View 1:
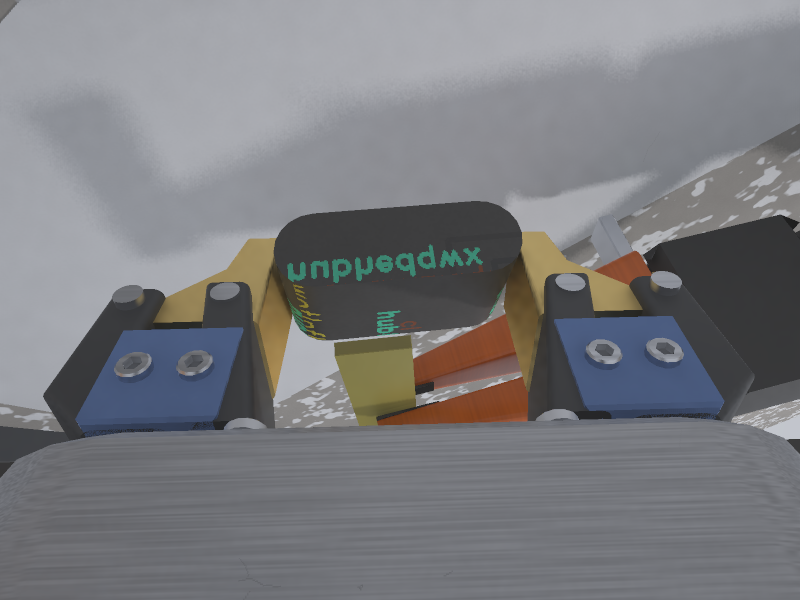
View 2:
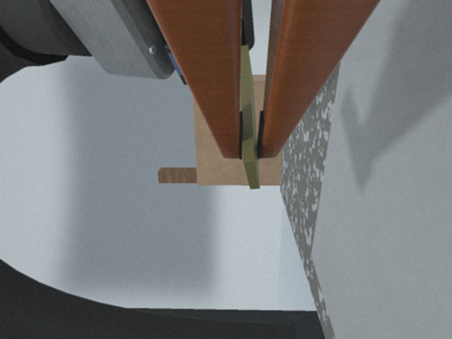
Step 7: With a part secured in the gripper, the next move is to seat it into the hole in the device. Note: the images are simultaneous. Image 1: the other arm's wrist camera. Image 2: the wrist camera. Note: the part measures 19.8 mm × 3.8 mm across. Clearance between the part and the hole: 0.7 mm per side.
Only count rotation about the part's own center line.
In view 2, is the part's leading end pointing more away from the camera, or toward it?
away

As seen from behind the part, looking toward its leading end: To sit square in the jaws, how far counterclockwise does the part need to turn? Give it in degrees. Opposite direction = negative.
-9
